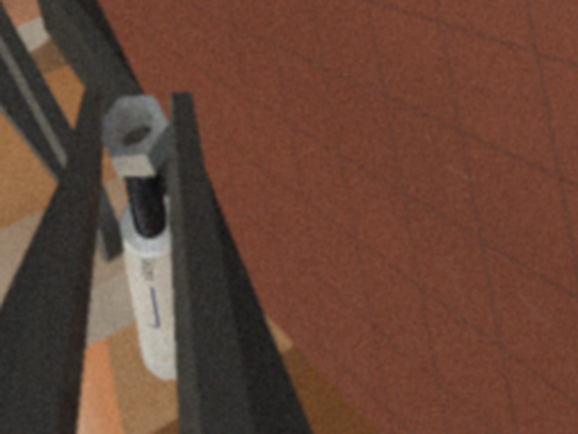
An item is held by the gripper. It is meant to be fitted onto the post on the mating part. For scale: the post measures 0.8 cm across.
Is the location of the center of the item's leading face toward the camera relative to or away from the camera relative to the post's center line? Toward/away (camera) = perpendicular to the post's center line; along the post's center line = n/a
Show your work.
Leading end at [140, 145], post at [140, 160]
Gap along the axis ≈ 2.6 mm
Pushed straight on, it lands at [141, 153]
Its miss has a component of 6.2 px away from the camera
Scale that way ≈ 4.59 px/mm
Offset = 6.2 / 4.59 = 1.4 mm
=> Away
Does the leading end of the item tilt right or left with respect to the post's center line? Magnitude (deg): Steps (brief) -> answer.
Leading end at [140, 145]
10 mm back along its center line: [127, 115]
If it were straight, that would be at [135, 114]
The difference has a component of 7.8 px left
At about 5.13 px/mm, that's 7.8 / 5.13 = 1.5 mm
Its tail end leans asin(1.5 / 10) = 9° that way, so its leading end points right
=> Right, 9°
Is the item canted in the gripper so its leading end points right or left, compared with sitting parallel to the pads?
Right
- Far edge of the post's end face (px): [138, 143]
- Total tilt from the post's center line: 9°
